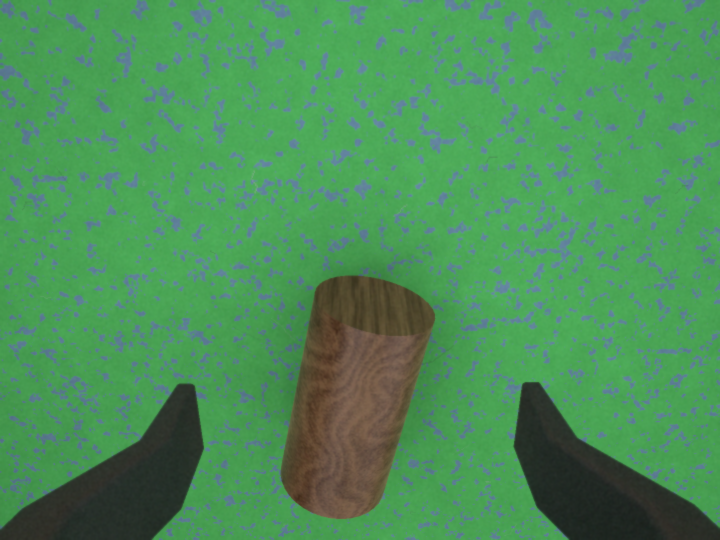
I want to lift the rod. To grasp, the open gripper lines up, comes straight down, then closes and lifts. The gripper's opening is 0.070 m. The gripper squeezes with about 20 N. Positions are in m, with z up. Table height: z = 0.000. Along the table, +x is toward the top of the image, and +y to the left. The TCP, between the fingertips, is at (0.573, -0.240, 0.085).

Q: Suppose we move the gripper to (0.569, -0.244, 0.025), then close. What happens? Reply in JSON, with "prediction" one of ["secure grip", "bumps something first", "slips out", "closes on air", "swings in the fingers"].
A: {"prediction": "secure grip"}

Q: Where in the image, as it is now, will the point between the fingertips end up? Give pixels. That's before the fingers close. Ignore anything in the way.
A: (371, 305)
